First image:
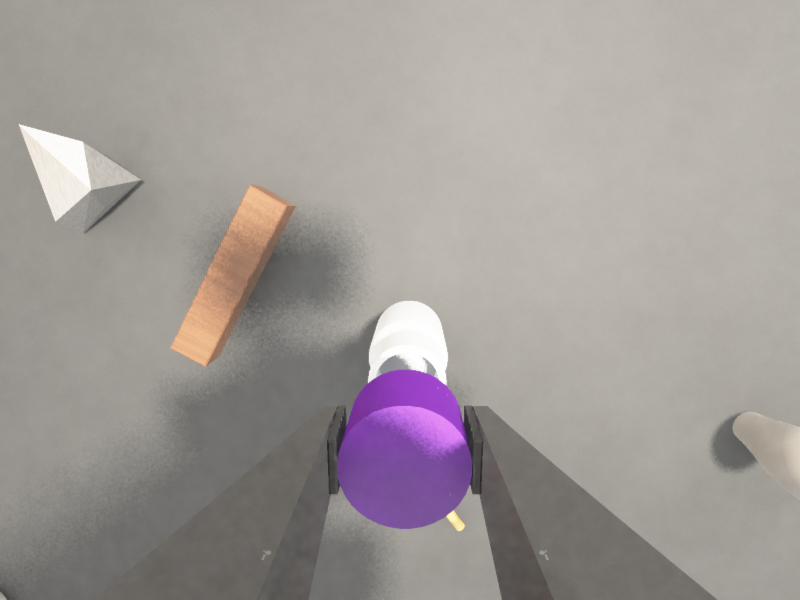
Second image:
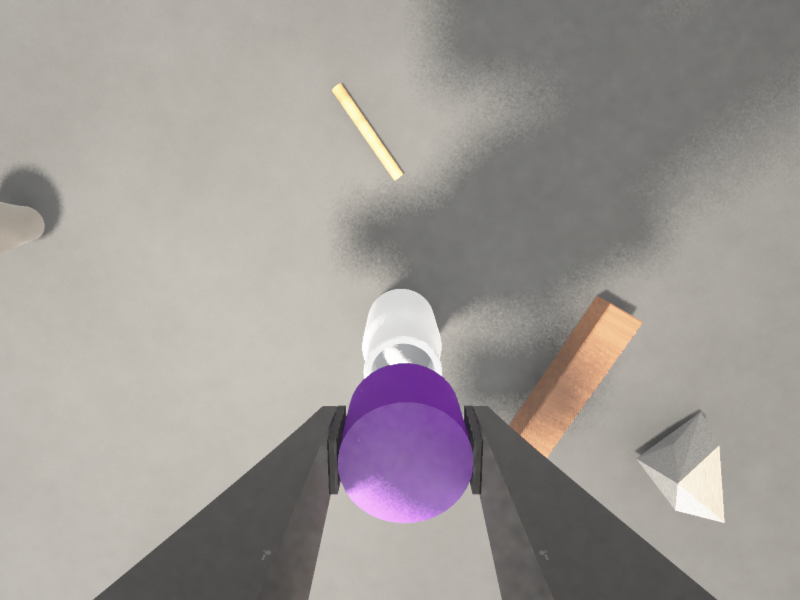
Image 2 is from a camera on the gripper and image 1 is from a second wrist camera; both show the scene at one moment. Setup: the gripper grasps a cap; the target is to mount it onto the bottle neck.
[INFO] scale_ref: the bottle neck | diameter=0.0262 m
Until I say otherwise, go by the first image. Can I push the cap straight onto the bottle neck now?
Yes. It's lined up and straight, so guide it straight on.
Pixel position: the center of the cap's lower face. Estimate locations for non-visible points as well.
[406, 421]
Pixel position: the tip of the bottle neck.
[407, 383]
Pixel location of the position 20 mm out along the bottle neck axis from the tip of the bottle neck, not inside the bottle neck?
[406, 409]
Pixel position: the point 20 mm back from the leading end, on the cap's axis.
[404, 461]
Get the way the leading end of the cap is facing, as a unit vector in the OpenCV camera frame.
[0.02, -0.19, 0.98]
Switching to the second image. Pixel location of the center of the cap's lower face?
[404, 414]
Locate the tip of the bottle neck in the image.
[403, 374]
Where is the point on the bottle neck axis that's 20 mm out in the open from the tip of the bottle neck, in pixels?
[404, 401]
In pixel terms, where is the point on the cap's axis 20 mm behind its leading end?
[405, 456]
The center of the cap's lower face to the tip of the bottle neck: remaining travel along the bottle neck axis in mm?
28.1 mm
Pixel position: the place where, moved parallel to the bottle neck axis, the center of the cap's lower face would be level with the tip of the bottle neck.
[402, 374]
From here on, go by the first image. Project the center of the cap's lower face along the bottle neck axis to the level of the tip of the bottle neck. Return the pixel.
[407, 383]
